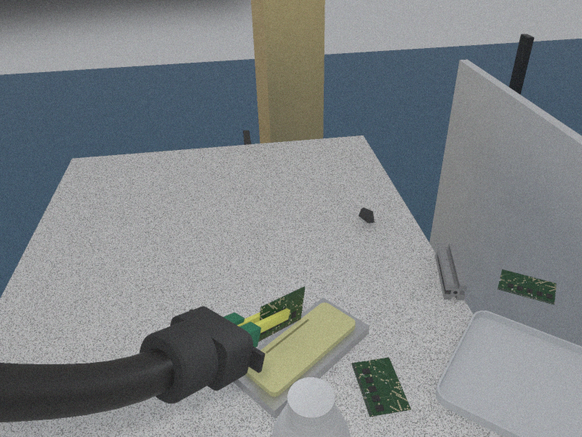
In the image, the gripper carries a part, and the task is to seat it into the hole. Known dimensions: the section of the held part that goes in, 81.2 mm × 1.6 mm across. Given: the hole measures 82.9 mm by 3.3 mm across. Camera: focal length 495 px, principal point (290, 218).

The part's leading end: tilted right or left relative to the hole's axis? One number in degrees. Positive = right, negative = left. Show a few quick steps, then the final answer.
Leading end at (279, 330)
50 mm back along its center line: (283, 297)
If it were straight, that would be at (278, 302)
The difference has a component of 5.4 px right
At about 0.78 px/mm, that's 5.4 / 0.78 = 6.9 mm
Its tail end leans asin(6.9 / 50) = 8° that way, so its leading end points left
Answer: -8
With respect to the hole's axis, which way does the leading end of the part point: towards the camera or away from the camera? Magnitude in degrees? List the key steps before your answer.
Leading end at (279, 330)
50 mm back along its center line: (283, 297)
If it were straight, that would be at (278, 302)
The difference has a component of 5.0 px away from the camera
At about 0.54 px/mm, that's 5.0 / 0.54 = 9.3 mm
Its tail end leans asin(9.3 / 50) = 11° that way, so its leading end points towards the camera
Answer: towards, 11 degrees
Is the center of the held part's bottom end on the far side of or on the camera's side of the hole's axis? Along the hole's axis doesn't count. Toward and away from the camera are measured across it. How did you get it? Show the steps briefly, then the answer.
Leading end at (279, 330), hole at (288, 335)
Gap along the axis ≈ 21.6 mm
Pushed straight in, it lands at (280, 341)
Its miss has a component of 5.5 px towards the camera
Scale that way ≈ 0.56 px/mm
Offset = 5.5 / 0.56 = 9.8 mm
Answer: camera's side
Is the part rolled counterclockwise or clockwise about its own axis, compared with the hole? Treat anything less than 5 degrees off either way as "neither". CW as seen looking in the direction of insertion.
neither
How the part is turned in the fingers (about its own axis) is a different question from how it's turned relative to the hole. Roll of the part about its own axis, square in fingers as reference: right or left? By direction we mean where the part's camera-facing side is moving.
left
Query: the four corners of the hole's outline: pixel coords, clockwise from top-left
(265, 352), (307, 318), (309, 320), (267, 353)
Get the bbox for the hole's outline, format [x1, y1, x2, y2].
[265, 318, 309, 353]
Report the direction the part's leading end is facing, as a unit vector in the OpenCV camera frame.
[-0.11, 0.92, 0.39]
